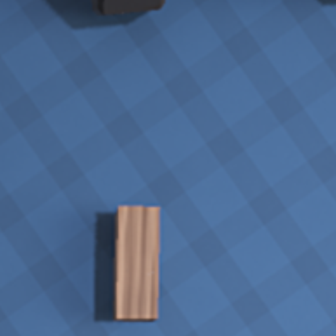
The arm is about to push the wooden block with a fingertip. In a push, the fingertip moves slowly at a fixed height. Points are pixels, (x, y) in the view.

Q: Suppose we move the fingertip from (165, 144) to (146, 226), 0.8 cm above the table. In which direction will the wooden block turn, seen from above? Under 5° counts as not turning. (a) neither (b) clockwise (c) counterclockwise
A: a
